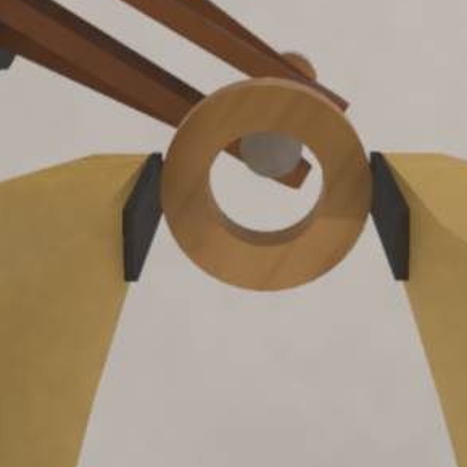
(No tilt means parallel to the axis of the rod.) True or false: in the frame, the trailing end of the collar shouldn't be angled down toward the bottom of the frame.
True
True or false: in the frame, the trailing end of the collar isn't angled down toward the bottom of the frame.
False
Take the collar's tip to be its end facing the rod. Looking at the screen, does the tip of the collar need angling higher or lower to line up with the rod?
Lower
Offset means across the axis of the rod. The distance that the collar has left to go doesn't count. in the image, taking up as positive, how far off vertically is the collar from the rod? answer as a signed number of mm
-3 mm
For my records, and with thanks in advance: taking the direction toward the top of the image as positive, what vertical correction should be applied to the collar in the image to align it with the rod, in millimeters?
+3 mm
